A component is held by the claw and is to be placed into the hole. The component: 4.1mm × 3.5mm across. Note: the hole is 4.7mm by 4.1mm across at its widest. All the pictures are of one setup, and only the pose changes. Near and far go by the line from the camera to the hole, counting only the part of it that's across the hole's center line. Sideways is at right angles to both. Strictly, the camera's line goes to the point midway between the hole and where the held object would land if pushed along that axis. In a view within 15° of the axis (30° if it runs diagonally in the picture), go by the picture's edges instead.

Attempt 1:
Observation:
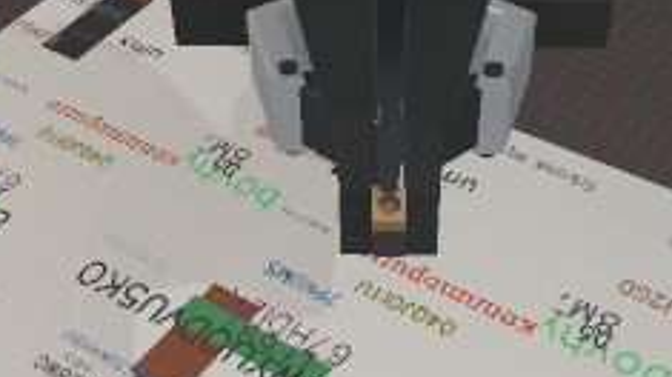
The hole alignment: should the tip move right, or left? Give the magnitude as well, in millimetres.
0.0 mm
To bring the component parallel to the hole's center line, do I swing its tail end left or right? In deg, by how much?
0.0°
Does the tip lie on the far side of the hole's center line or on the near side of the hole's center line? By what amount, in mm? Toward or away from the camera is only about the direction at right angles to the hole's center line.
0.0 mm
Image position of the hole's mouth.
(389, 203)
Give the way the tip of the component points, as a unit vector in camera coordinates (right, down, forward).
[0.01, 0.25, 0.97]

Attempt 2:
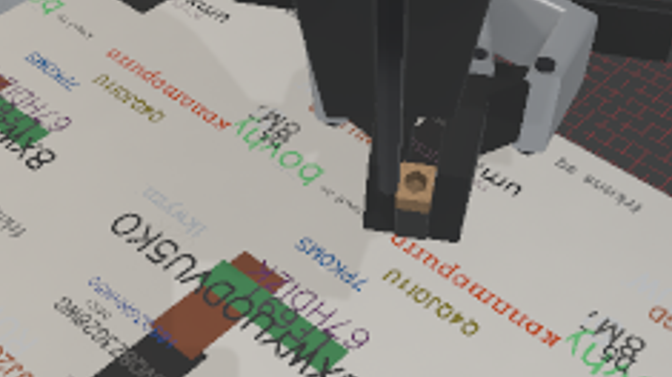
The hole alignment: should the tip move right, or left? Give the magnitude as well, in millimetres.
Right, 4.8 mm
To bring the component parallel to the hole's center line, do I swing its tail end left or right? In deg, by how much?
0.0°
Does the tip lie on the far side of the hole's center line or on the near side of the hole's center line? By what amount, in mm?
Near side, 2.8 mm
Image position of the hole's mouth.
(415, 181)
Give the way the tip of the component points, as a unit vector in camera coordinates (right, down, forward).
[0.01, 0.25, 0.97]

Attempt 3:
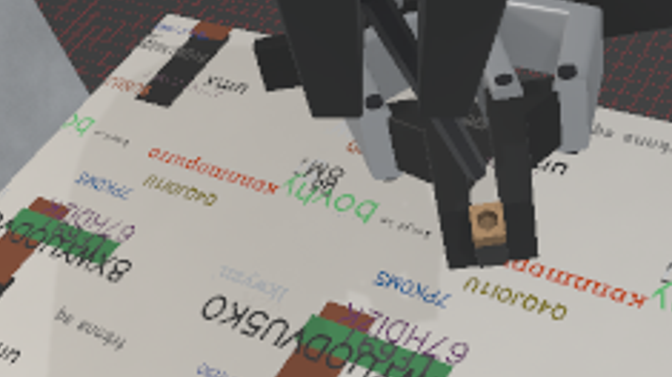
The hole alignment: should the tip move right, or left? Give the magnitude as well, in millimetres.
Right, 0.7 mm
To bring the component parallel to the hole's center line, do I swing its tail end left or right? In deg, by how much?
Right, 8.1°
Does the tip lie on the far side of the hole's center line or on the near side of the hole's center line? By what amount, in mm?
Far side, 1.1 mm
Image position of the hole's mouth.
(487, 219)
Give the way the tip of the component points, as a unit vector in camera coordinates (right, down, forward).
[0.28, 0.21, 0.94]

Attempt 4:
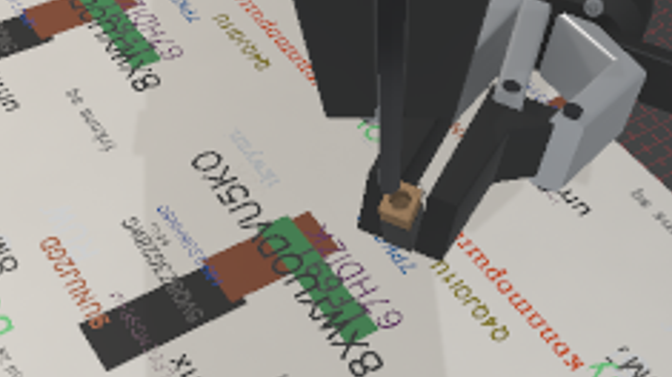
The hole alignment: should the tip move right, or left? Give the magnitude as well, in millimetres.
Right, 1.7 mm
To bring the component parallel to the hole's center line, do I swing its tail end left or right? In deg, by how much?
Left, 3.0°
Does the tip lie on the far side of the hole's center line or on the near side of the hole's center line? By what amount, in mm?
Near side, 2.9 mm
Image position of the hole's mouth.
(400, 199)
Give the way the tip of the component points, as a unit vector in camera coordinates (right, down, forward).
[0.01, 0.25, 0.97]

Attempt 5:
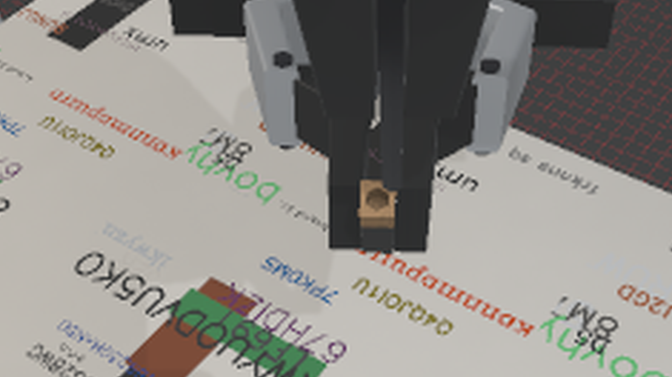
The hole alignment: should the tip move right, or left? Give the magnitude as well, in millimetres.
Left, 2.6 mm
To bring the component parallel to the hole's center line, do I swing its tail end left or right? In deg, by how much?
Right, 0.5°
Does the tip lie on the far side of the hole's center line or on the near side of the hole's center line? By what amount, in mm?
Far side, 0.5 mm
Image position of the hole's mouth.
(377, 198)
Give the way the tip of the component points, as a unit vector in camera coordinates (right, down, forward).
[0.02, 0.24, 0.97]

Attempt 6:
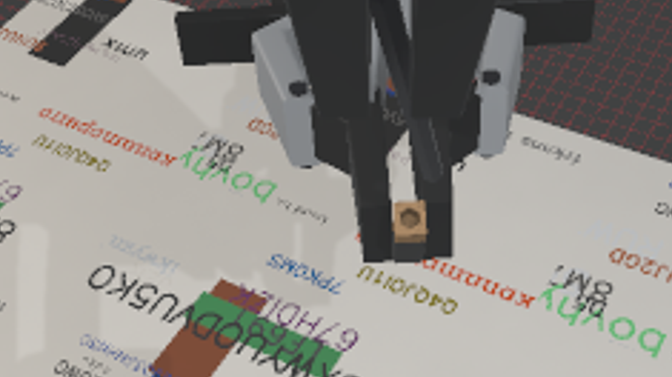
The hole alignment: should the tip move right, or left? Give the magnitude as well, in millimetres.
Left, 3.4 mm
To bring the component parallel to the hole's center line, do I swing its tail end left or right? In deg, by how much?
Right, 7.9°
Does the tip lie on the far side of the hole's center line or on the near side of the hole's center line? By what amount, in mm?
Far side, 0.6 mm
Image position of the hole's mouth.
(409, 218)
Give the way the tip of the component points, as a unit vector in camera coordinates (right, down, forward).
[0.15, 0.21, 0.97]

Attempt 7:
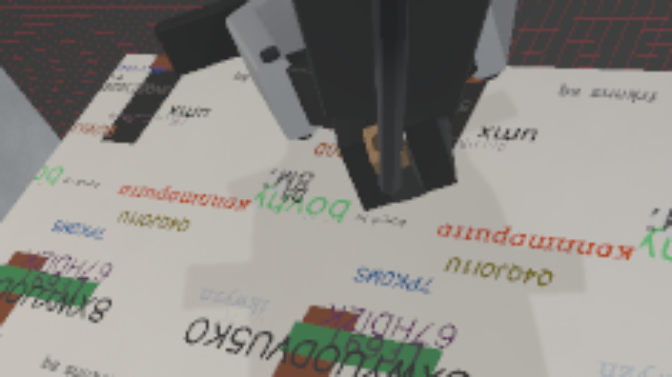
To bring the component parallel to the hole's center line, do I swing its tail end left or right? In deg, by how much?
Left, 11.0°
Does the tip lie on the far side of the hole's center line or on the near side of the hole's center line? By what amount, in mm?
Near side, 9.8 mm
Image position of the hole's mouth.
(383, 141)
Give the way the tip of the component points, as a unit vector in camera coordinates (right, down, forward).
[0.01, 0.25, 0.97]

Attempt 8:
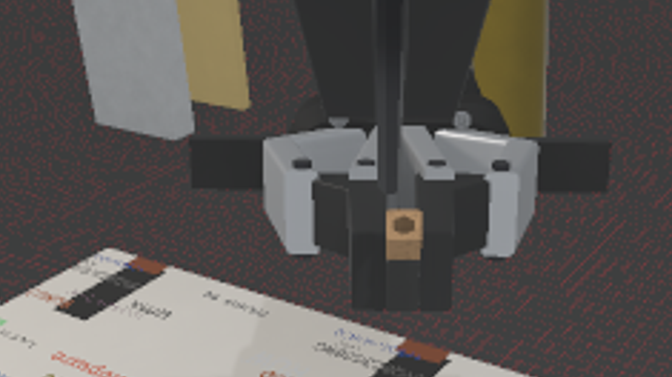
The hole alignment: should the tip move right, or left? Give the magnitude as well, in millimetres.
Right, 2.9 mm
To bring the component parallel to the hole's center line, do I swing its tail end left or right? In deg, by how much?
Left, 0.2°
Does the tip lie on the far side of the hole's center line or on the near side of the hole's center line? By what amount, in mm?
Far side, 1.2 mm
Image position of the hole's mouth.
(403, 225)
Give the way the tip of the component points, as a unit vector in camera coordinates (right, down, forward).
[0.01, 0.25, 0.97]
